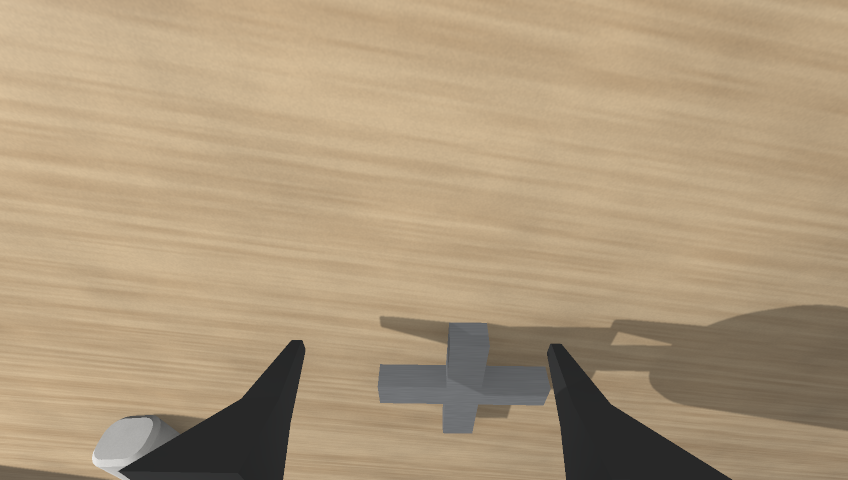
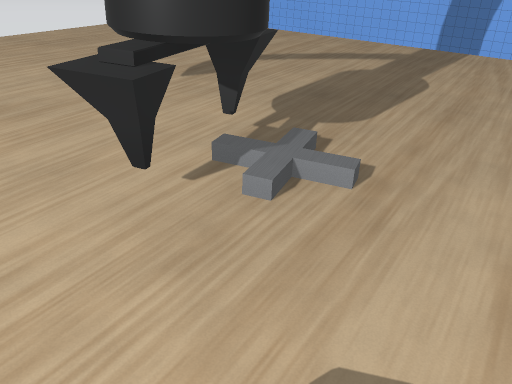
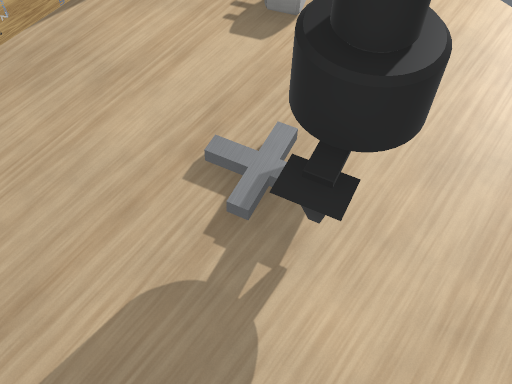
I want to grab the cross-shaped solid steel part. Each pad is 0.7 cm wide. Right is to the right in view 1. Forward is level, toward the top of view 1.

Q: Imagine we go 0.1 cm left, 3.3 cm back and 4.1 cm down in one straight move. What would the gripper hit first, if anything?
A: The table
